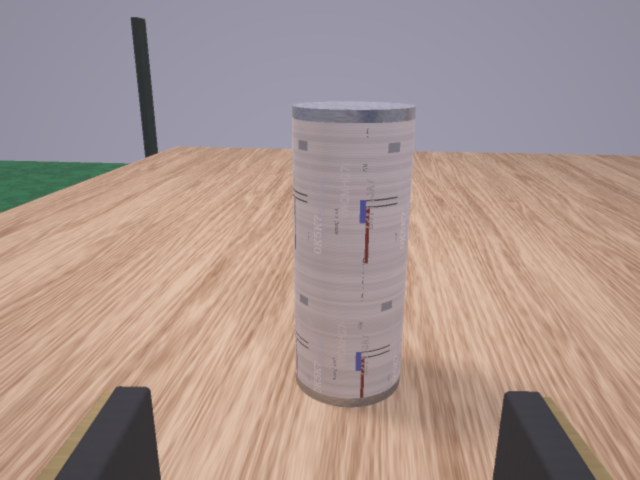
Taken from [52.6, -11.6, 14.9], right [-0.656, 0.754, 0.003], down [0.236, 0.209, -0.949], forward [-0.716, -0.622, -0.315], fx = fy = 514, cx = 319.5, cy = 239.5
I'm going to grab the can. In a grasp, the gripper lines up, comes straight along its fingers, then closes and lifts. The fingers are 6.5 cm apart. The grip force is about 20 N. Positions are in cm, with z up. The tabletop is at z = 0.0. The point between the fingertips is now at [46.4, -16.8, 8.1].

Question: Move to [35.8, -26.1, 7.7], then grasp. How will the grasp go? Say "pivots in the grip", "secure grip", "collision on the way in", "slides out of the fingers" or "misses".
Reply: collision on the way in
